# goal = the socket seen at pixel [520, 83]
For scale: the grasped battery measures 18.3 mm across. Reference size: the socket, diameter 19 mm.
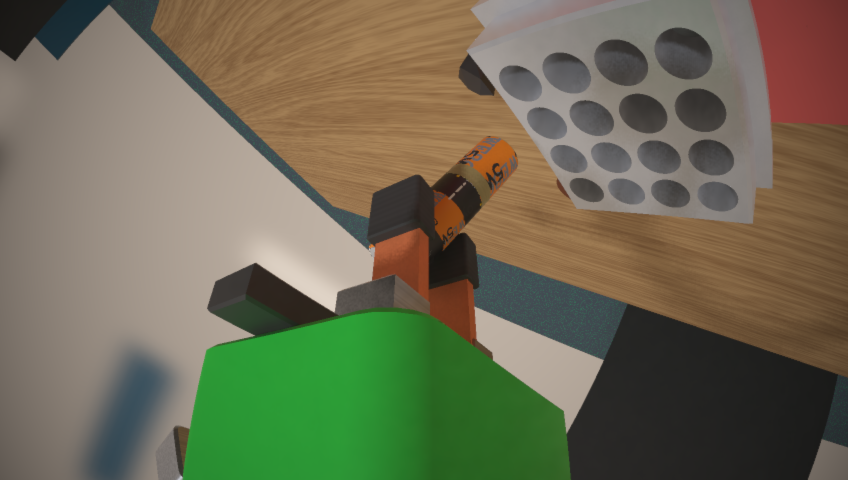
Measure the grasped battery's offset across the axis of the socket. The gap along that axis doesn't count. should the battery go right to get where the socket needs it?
no
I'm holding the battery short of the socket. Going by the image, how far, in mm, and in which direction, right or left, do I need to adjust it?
7.6 mm, left
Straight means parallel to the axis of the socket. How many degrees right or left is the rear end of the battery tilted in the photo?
11° left.
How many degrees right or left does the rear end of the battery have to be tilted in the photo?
11° right.
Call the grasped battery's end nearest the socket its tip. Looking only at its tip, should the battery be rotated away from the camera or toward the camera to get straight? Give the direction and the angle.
Toward the camera, 10°
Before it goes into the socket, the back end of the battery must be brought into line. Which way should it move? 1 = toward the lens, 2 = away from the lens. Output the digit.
2
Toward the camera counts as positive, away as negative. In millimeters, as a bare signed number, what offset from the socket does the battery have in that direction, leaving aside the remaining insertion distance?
-14.5
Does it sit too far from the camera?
Yes.
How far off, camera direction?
14.5 mm too far from the camera.
